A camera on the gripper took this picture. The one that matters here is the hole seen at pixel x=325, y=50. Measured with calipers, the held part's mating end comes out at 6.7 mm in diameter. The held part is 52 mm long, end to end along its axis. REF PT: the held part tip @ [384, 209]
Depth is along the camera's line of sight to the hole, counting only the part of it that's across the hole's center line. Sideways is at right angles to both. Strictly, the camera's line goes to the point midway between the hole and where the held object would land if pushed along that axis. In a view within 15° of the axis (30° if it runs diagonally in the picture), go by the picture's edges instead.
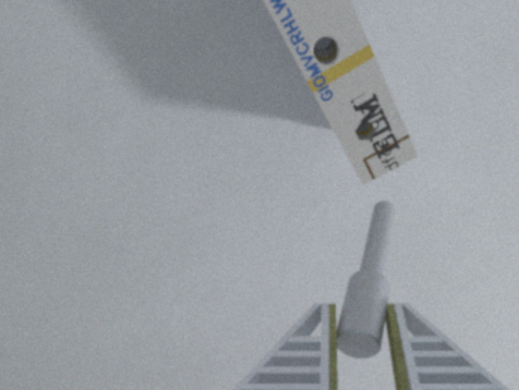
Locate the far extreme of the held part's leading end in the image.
[387, 216]
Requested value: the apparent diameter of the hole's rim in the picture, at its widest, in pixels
28
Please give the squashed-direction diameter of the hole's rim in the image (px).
25
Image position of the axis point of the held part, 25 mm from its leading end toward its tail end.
[373, 265]
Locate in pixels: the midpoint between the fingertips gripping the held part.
[360, 311]
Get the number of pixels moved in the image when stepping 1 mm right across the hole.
3.1
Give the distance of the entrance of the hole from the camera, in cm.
17.1 cm
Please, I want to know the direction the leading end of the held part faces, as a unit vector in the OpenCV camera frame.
[0.20, -0.72, 0.66]
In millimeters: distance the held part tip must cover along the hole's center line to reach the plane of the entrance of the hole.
Can't tell exactly when looking along the axis: about 26 to 44 mm. A side view would help.
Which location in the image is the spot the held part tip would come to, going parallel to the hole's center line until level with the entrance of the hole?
[365, 154]
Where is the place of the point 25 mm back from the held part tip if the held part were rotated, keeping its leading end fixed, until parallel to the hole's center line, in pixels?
[401, 255]
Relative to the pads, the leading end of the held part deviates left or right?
right
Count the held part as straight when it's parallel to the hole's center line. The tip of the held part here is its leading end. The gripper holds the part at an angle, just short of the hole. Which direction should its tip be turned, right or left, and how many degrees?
Left, 18 degrees
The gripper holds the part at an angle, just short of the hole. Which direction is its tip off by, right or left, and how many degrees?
Right, 18 degrees
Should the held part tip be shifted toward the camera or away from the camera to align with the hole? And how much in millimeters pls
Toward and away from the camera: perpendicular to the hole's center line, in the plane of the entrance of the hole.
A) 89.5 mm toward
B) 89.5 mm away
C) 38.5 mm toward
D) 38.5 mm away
C
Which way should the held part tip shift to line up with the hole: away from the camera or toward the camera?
toward
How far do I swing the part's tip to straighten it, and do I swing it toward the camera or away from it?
2°, away from the camera
